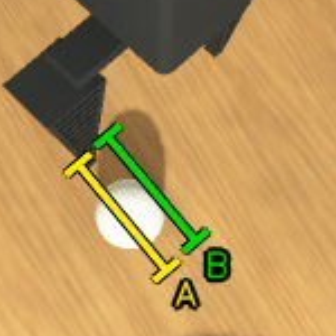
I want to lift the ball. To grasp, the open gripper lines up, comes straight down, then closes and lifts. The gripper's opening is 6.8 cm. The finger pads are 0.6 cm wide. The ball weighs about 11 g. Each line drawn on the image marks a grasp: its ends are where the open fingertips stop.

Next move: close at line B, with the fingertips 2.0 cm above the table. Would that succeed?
No
